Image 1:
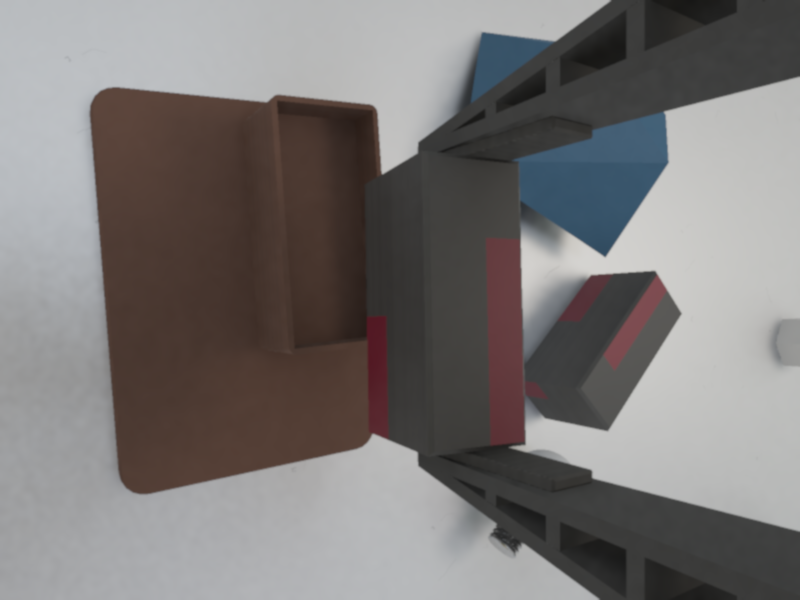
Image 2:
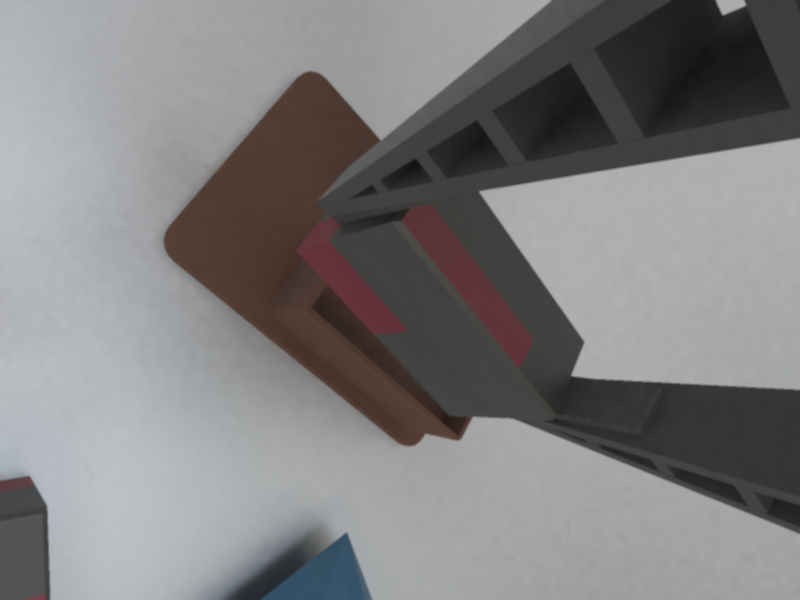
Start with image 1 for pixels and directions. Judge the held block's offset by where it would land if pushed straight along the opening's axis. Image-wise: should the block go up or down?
Up
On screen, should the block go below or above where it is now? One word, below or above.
above
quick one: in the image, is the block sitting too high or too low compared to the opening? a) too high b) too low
b
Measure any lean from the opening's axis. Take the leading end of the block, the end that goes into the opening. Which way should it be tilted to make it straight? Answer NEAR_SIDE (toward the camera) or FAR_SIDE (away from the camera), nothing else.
NEAR_SIDE
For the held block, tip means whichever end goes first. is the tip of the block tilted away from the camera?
yes
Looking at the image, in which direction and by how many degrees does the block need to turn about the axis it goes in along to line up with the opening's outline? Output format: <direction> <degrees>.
counterclockwise 4
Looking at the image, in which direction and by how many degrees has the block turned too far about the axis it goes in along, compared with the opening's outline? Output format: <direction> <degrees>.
clockwise 4
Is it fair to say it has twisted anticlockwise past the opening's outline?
No
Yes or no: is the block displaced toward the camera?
No
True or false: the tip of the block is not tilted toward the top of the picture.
True
